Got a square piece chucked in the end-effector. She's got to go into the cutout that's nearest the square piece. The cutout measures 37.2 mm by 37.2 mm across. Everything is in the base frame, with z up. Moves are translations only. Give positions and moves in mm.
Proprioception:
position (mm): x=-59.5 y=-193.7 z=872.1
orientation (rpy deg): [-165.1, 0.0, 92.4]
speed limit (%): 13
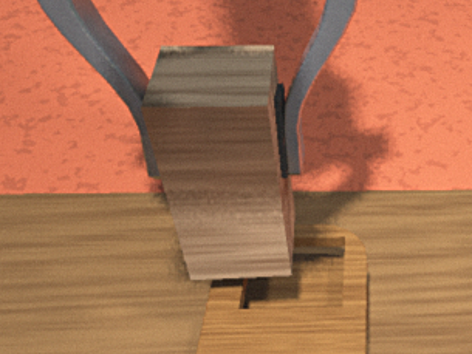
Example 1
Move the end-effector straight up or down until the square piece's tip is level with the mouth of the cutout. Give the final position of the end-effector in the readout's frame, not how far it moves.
x=-59.5 y=-193.7 z=862.6
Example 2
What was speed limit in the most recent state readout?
13%
